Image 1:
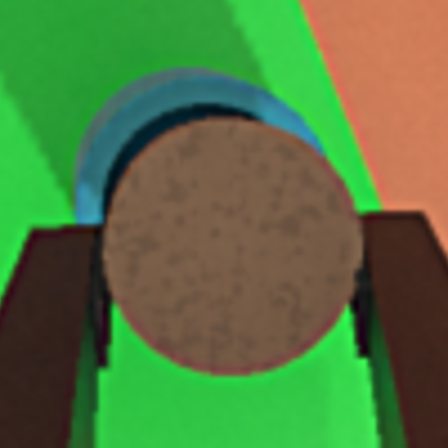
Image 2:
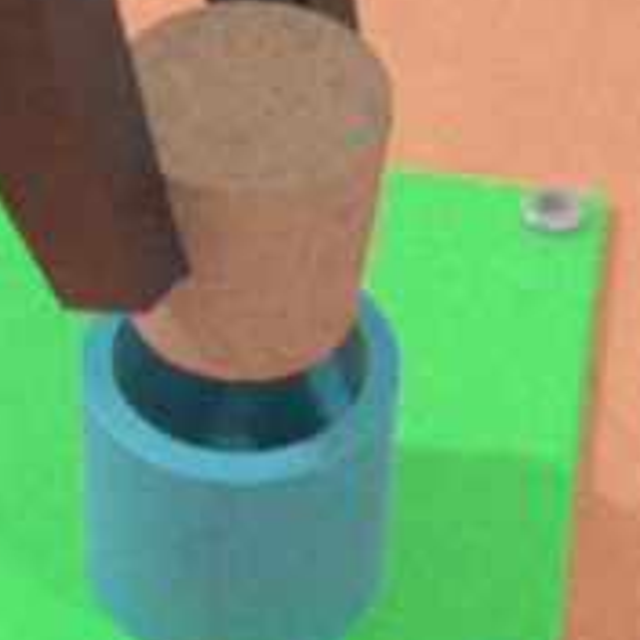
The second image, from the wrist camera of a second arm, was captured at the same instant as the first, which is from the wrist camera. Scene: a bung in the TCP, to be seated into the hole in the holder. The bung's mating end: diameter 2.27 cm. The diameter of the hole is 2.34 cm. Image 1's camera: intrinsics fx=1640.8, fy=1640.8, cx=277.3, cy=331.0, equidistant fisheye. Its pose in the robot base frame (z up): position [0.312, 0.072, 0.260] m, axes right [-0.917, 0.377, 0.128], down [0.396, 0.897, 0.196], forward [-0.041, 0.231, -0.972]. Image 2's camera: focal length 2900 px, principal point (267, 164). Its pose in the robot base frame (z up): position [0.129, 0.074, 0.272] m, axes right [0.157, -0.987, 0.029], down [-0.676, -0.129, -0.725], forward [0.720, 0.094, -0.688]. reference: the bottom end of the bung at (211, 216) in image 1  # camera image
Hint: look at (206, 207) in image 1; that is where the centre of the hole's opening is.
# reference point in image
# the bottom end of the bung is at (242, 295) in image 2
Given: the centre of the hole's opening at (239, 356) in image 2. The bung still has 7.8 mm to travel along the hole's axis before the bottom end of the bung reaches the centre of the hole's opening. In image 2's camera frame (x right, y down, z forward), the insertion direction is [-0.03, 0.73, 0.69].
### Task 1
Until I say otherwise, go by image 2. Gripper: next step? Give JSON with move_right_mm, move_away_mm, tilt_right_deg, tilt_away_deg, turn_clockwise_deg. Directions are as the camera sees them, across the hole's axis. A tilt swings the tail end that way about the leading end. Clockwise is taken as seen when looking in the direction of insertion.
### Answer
{"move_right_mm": -0.1, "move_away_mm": -0.1, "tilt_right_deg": 0, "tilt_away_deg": 0, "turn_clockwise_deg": 0}
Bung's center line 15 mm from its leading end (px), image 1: (224, 235)
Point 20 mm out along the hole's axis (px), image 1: (223, 232)
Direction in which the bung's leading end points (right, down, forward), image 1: [-0.13, -0.19, 0.97]
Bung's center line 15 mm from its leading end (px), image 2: (247, 174)
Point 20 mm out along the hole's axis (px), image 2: (245, 198)
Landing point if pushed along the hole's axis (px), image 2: (240, 355)
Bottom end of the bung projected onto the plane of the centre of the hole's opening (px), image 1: (205, 207)
